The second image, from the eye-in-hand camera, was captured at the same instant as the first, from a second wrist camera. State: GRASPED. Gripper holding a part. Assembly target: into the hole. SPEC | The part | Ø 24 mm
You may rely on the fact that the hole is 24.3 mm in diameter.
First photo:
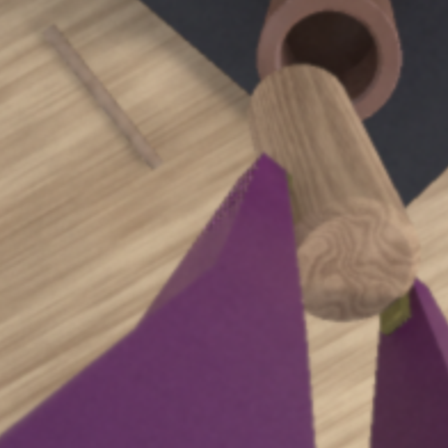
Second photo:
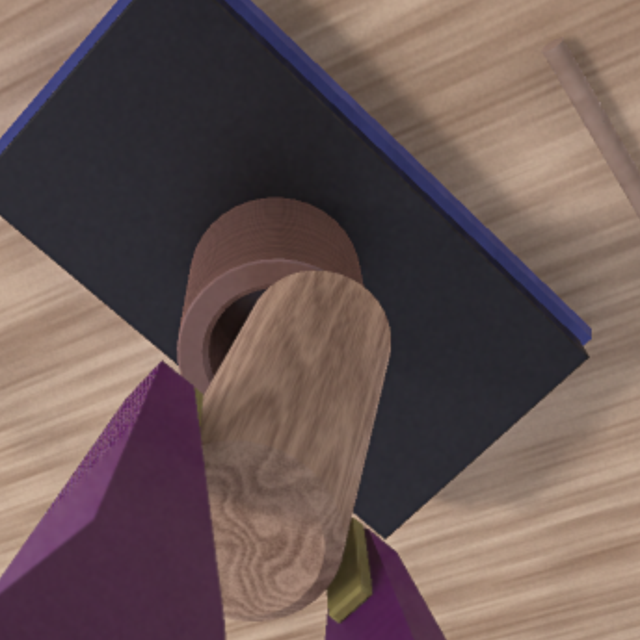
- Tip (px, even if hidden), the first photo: (297, 110)
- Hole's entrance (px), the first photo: (328, 60)
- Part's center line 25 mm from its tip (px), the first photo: (312, 152)
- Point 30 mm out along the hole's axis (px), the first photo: (327, 100)
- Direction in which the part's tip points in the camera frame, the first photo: [-0.16, -0.43, 0.89]
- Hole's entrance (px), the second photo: (276, 354)
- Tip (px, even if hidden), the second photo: (320, 336)
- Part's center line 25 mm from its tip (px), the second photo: (298, 391)
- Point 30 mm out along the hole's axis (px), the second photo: (277, 425)
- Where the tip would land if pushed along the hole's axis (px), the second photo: (317, 309)
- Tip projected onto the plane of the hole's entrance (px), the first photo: (300, 93)

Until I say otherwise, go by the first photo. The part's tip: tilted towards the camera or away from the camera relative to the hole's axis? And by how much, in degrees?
1 degree towards

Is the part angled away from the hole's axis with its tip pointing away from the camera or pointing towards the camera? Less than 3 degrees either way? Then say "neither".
neither

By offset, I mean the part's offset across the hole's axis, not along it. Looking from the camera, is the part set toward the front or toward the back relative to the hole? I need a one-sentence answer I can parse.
It is set toward the back.

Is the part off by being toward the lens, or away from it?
Away from the lens, 9.0 mm.

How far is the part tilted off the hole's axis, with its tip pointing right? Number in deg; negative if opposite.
-10
